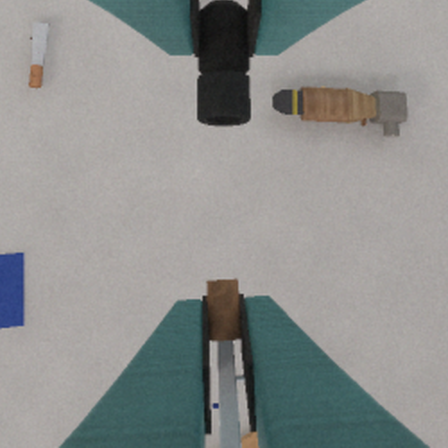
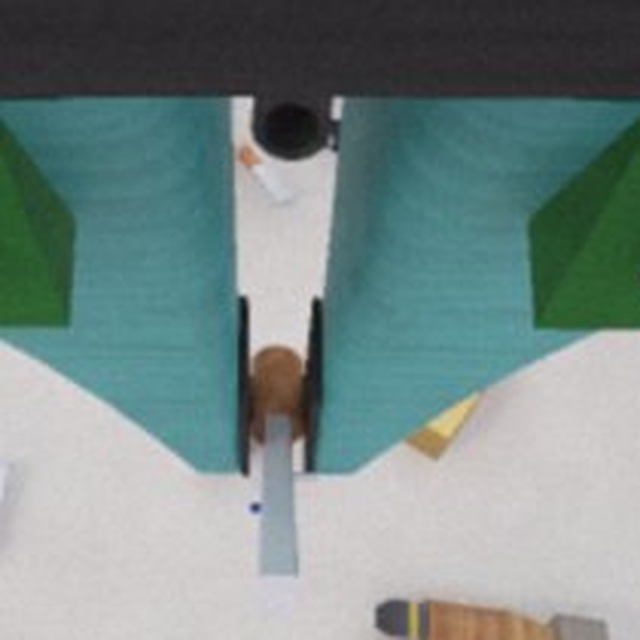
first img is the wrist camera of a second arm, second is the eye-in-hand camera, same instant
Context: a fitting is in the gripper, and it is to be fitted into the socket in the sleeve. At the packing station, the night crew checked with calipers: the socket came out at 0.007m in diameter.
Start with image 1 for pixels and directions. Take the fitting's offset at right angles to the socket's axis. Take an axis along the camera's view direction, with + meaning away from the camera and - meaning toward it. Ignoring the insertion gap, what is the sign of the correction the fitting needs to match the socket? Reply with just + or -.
-

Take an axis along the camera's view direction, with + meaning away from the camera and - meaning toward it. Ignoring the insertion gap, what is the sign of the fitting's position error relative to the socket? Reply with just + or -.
+

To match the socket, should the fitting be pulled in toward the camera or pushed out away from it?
Pulled in

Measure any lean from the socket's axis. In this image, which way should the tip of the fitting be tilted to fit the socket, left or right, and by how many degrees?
Right, 2.8 degrees

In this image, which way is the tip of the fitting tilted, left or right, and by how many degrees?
Left, 2.8 degrees
